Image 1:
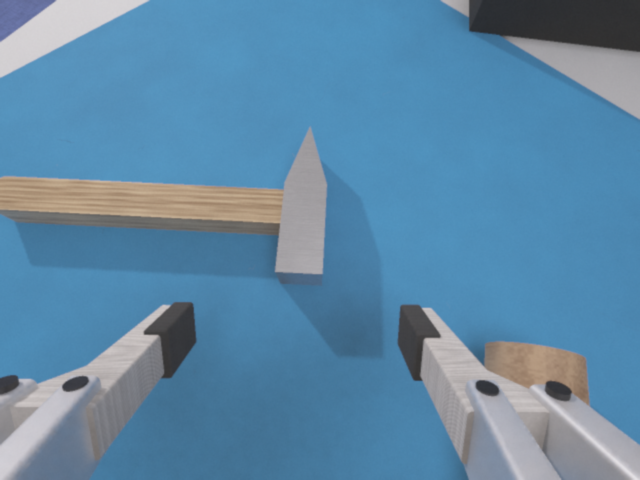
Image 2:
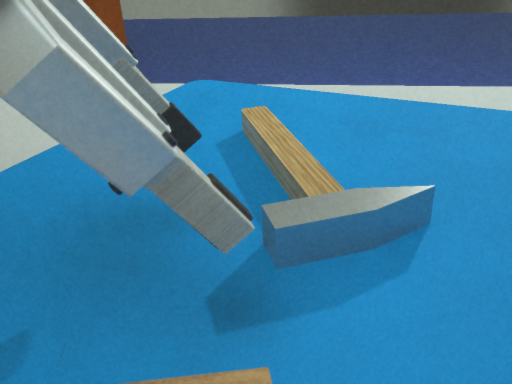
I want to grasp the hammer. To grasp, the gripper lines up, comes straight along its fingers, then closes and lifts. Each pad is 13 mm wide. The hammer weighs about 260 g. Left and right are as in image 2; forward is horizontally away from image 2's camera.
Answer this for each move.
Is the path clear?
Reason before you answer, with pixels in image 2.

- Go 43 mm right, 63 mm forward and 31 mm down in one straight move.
Path of the gripper's tip: (207, 180) to (301, 174)
Height above the table: 45 mm to 14 mm
After 53 mm, a finger hits the hammer at (292, 226).
Answer: No.
